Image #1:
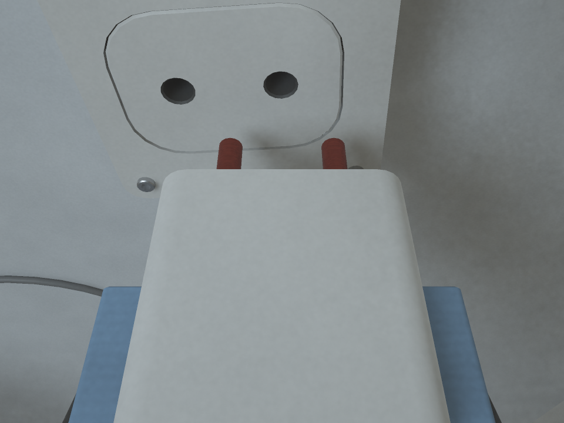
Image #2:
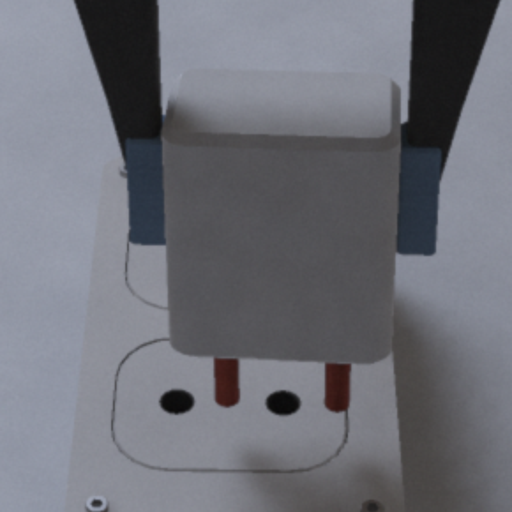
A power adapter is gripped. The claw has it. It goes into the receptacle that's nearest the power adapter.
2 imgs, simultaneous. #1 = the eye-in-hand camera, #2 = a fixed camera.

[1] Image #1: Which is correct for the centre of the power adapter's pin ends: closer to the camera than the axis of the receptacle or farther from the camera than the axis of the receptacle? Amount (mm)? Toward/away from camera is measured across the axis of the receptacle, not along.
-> Farther, 7 mm
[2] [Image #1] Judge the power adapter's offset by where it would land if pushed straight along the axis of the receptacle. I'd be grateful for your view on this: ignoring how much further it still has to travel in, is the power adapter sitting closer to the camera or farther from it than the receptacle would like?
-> farther
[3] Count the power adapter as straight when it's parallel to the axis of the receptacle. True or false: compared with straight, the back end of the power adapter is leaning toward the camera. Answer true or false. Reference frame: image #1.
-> true
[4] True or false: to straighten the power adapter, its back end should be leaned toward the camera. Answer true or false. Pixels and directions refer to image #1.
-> false
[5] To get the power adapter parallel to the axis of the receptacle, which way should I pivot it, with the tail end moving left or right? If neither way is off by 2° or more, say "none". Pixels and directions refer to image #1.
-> none
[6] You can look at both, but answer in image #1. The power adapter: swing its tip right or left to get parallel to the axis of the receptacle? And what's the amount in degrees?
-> Left, 1.2°
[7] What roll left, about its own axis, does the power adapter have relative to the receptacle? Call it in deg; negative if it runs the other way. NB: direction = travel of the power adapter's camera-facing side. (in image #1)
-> -3.7
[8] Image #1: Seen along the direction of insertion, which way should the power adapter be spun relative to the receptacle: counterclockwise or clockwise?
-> It should be spun counterclockwise.
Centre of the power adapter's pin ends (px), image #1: (282, 145)
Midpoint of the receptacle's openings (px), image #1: (229, 88)
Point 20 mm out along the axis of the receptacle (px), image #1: (224, 170)
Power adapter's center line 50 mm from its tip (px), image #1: (282, 406)
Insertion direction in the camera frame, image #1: [-0.02, -0.80, 0.60]
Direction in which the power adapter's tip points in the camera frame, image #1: [0.00, -0.74, 0.68]
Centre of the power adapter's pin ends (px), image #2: (281, 403)
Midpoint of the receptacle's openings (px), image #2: (230, 402)
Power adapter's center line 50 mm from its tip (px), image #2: (282, 158)
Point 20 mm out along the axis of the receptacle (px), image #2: (229, 319)
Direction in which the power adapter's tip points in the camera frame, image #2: [0.03, 0.85, 0.53]
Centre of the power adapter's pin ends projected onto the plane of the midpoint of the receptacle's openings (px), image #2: (281, 434)
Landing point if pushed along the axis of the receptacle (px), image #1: (281, 116)
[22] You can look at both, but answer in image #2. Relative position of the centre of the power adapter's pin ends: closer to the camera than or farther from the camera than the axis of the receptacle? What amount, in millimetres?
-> Closer, 8 mm
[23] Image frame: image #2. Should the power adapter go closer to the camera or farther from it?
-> Farther
